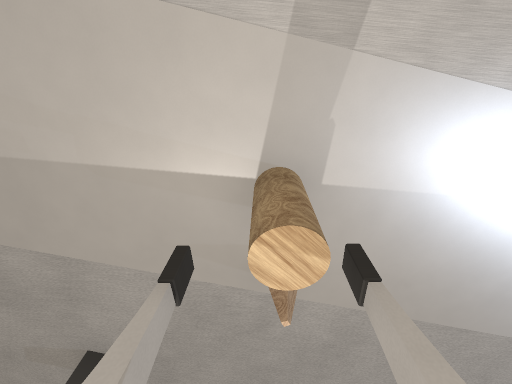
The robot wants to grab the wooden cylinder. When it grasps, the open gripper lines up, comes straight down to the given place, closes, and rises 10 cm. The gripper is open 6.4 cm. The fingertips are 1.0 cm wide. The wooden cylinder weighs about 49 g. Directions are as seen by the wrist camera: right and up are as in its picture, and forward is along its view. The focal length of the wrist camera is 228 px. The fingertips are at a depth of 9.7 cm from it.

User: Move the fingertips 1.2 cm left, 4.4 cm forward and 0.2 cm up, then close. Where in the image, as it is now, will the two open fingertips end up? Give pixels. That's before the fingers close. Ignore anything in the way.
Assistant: (192, 234) and (295, 233)

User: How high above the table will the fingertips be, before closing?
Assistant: 4.0 cm

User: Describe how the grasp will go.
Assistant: A finger hits the wooden cylinder on the way in.

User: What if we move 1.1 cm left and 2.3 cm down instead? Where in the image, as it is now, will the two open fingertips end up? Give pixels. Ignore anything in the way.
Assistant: (167, 309) and (317, 309)

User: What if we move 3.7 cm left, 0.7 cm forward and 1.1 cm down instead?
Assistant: (117, 276) and (255, 275)

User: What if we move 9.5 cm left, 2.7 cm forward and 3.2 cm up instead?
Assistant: (32, 184) and (146, 181)

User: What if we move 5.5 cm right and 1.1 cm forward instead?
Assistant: (313, 250) and (450, 249)

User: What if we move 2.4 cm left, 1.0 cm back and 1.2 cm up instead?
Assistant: (122, 232) and (288, 230)

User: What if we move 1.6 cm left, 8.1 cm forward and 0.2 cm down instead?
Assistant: (201, 229) and (282, 228)

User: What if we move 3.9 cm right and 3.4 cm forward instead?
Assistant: (275, 240) and (388, 239)

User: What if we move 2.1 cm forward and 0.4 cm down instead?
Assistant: (203, 253) and (327, 252)
